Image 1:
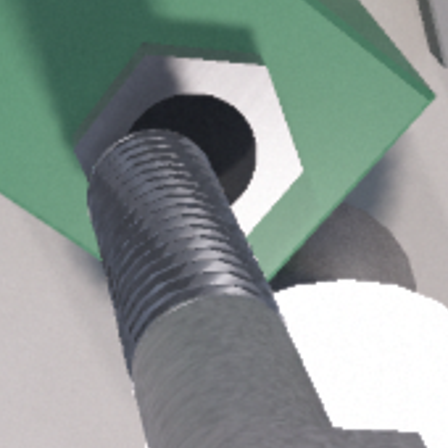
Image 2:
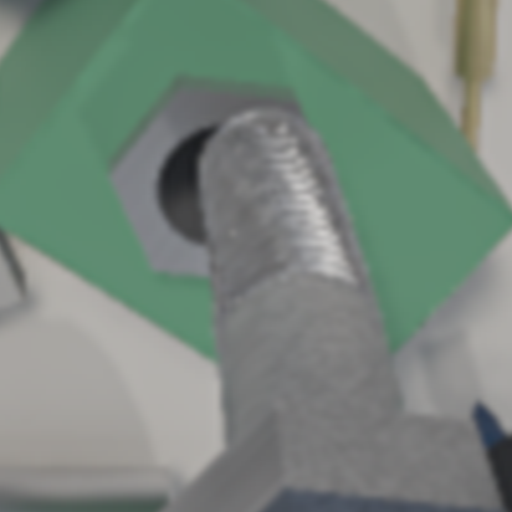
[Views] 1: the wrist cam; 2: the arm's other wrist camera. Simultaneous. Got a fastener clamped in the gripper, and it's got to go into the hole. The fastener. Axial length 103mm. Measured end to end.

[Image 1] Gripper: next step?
Swing the fastener's back end 3 degrees left, pivoting on its tip. Move the fastener 7 mm right and 2 mm to the near side. Then guide it straight in.
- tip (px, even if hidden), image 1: (149, 189)
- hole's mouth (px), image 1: (188, 160)
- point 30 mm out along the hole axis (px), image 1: (212, 245)
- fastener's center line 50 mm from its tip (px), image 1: (209, 357)
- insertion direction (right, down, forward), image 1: [0.00, -0.56, 0.83]
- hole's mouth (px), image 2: (224, 188)
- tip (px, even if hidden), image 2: (265, 169)
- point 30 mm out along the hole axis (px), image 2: (250, 284)
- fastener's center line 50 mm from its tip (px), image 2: (299, 339)
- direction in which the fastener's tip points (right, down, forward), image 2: [0.06, -0.55, 0.83]
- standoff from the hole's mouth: 2 mm
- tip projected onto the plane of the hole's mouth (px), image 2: (264, 164)
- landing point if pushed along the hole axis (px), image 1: (149, 185)

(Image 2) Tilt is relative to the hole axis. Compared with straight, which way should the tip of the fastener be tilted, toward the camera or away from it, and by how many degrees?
Toward the camera, 2°

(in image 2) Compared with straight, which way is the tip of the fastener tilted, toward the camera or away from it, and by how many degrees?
Away from the camera, 2°

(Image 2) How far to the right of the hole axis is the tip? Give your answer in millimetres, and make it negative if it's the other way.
7

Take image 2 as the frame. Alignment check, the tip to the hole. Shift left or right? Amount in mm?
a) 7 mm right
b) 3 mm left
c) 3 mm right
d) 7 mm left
d
